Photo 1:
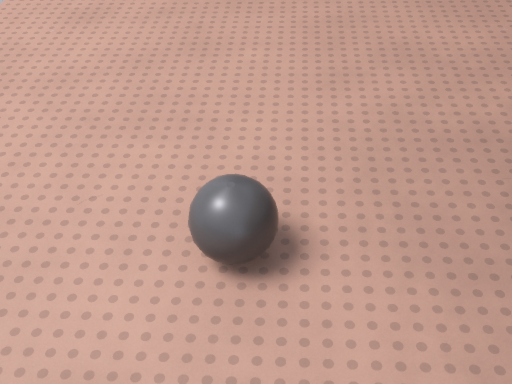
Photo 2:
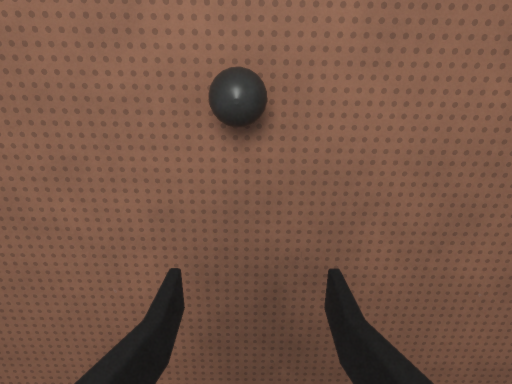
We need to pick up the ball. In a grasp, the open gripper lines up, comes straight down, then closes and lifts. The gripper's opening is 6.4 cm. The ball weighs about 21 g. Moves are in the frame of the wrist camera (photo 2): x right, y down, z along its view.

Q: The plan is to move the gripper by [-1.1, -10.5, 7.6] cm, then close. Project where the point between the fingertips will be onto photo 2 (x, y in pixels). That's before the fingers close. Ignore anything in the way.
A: [238, 102]

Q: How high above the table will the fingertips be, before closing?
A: 2.4 cm

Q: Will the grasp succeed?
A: Yes
